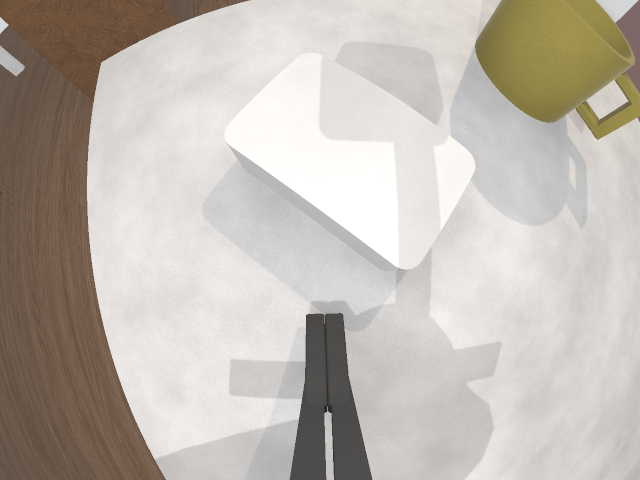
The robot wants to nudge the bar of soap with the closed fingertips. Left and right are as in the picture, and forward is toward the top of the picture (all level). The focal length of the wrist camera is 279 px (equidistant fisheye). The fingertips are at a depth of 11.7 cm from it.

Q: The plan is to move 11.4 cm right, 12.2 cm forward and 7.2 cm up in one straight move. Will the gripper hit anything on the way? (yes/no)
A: yes

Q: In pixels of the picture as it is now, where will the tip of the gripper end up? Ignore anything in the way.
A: (573, 31)

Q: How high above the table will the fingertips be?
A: 7.6 cm
